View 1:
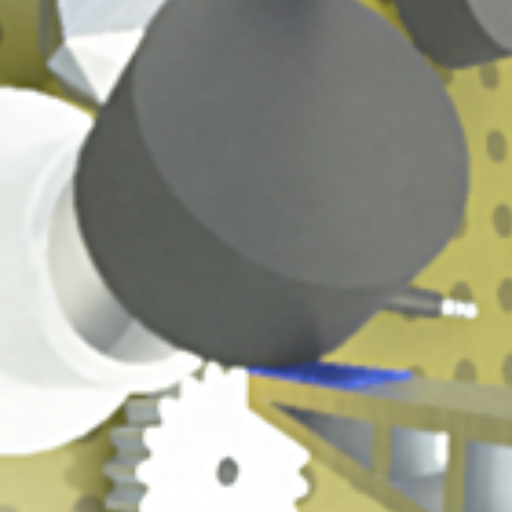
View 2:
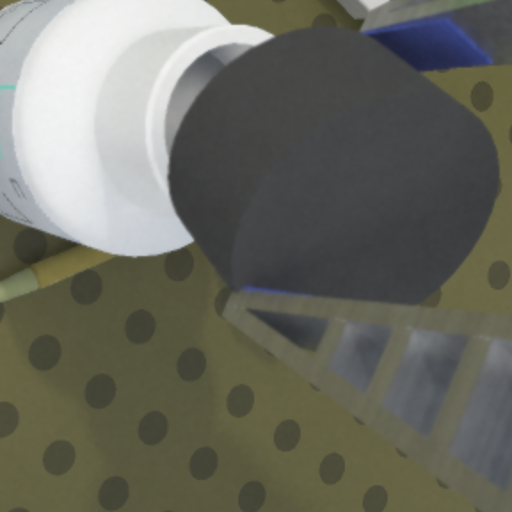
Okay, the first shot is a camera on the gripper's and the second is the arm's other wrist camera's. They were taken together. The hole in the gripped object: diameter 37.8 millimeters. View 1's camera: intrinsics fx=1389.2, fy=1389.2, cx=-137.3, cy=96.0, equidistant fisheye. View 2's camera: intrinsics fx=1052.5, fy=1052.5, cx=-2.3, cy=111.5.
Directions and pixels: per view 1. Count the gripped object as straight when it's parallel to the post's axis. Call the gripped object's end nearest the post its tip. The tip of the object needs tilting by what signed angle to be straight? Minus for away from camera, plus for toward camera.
+11°
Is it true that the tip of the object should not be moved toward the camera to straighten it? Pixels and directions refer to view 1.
No
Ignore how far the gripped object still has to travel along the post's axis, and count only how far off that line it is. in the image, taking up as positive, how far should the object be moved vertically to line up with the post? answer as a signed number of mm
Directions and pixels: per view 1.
-3.2 mm
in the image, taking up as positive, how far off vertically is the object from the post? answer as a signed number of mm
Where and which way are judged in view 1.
+3.2 mm
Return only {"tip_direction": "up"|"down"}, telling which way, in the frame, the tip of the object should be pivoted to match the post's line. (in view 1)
{"tip_direction": "up"}
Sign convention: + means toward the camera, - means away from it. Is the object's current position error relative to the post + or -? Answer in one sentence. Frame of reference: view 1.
The error is -.
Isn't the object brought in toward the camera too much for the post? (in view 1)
No
